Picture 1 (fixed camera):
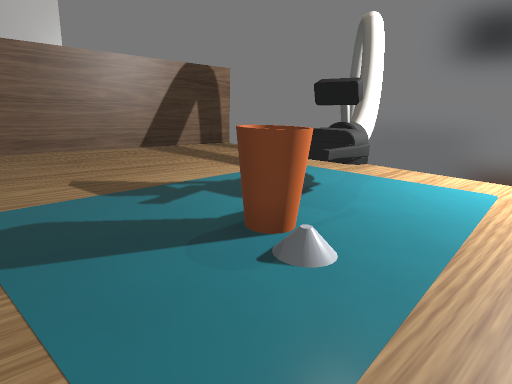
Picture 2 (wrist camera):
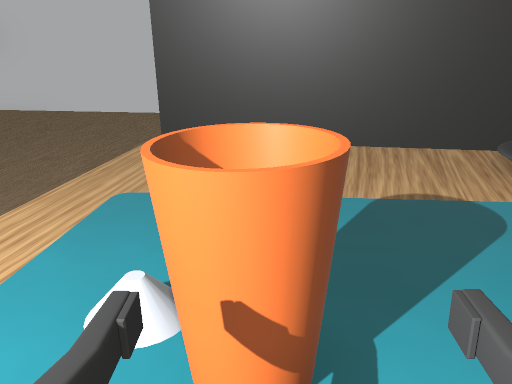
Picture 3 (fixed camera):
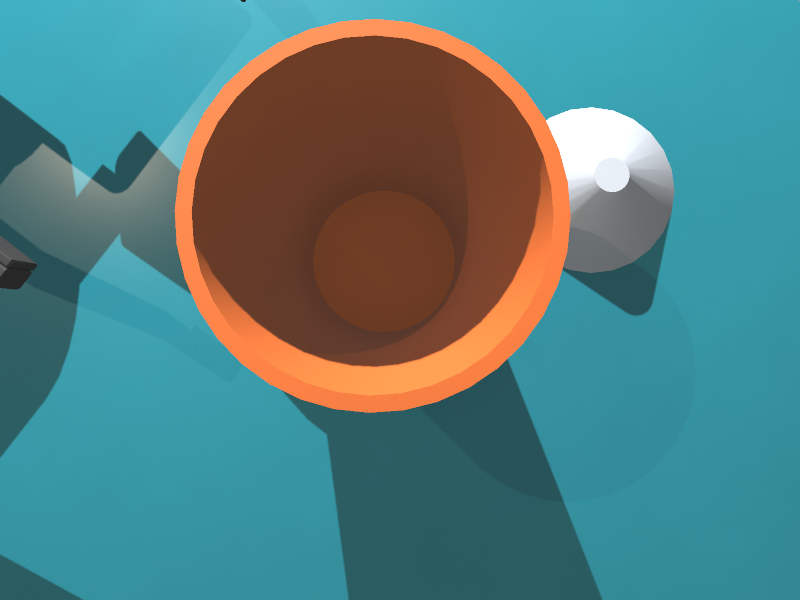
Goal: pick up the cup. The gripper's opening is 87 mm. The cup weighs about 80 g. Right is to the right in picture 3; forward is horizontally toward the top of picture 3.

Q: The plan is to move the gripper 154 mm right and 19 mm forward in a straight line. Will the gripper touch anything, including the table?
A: Yes
